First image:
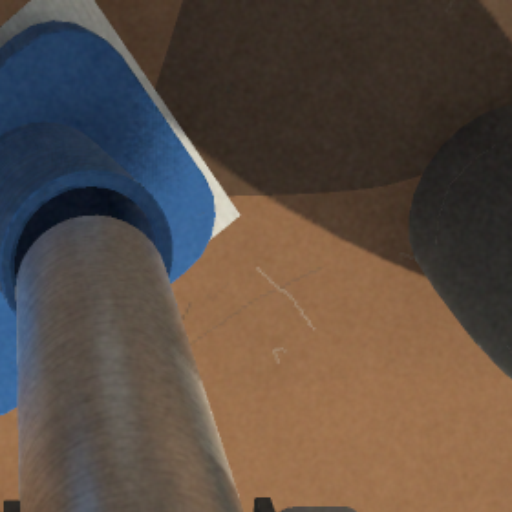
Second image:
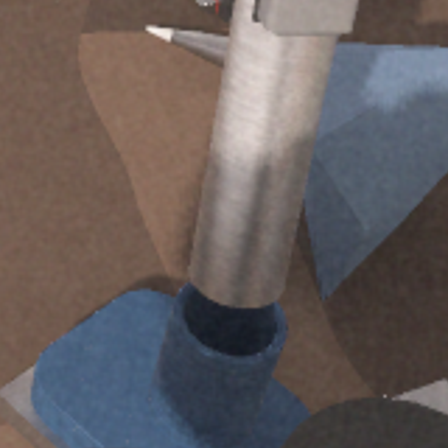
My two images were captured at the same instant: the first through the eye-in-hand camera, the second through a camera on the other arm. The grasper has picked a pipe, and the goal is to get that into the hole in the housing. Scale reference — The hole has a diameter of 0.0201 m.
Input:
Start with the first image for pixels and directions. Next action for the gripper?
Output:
Tilt the pipe's tail end 10.6° to the right, pivoting on its tip. Move the pipe 1.9 mm to the right and 0.6 mm toward the top of the picture. Then guide it straight in.
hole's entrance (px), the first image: [87, 261]
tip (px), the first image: [91, 290]
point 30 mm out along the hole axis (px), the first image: [148, 339]
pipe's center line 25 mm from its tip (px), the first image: [104, 367]
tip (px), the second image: [236, 278]
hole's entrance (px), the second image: [230, 316]
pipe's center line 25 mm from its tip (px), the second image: [255, 177]
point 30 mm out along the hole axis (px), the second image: [263, 216]
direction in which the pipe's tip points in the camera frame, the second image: [-0.09, 0.87, 0.49]
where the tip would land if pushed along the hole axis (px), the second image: [226, 309]
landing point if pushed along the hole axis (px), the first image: [74, 267]
